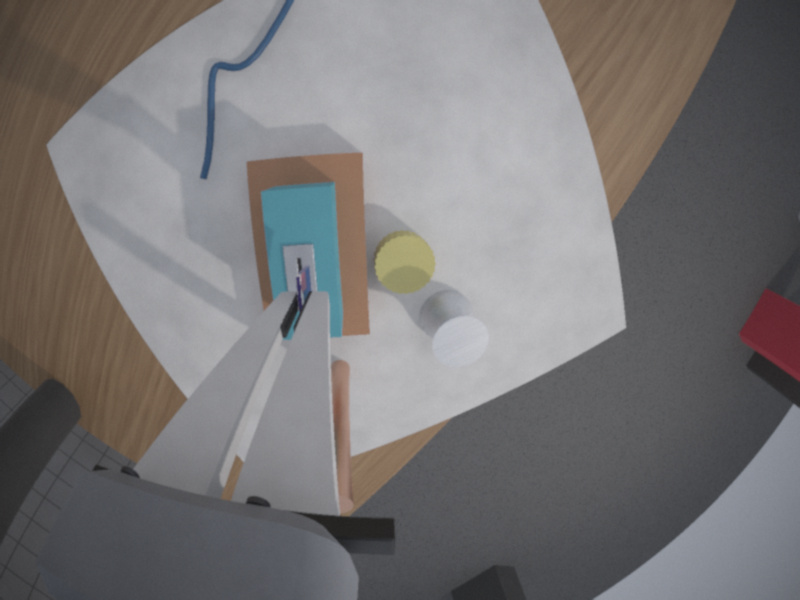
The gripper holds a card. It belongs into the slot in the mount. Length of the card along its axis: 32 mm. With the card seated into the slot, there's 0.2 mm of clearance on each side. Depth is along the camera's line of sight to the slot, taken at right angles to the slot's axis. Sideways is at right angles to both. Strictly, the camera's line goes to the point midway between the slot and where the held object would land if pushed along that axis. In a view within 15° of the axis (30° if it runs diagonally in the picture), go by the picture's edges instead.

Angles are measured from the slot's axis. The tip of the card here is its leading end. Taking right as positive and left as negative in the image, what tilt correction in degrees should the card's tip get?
-3°
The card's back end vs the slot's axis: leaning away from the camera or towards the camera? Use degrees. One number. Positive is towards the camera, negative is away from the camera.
8
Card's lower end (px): (309, 288)
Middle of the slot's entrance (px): (300, 279)
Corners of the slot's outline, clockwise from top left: (296, 258), (300, 258), (305, 299), (301, 299)
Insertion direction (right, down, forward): [-0.13, -0.36, 0.92]
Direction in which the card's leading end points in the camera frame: [-0.13, -0.21, 0.97]
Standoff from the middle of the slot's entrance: 14.5 mm
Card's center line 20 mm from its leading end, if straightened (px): (304, 303)
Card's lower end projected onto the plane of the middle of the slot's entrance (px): (312, 279)
